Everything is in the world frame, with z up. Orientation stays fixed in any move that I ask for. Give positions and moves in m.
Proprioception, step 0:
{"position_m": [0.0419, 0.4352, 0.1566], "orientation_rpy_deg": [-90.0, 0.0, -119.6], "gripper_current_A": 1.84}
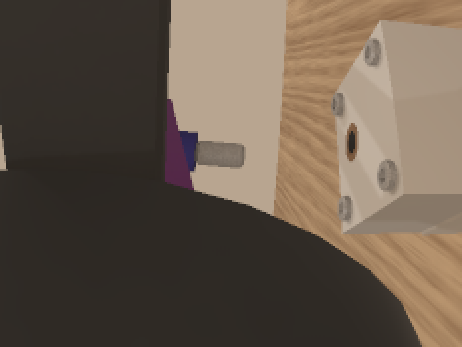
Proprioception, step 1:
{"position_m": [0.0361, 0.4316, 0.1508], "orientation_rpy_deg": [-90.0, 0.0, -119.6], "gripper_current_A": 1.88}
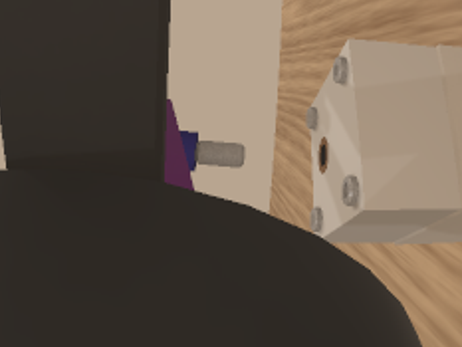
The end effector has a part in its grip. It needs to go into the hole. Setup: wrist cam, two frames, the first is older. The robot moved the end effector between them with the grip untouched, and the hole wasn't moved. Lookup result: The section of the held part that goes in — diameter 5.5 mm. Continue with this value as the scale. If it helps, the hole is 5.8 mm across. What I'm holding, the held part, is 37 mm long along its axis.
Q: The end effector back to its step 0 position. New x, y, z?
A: [0.0419, 0.4352, 0.1566]
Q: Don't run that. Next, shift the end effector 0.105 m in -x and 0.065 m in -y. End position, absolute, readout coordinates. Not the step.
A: [-0.0689, 0.3666, 0.1508]
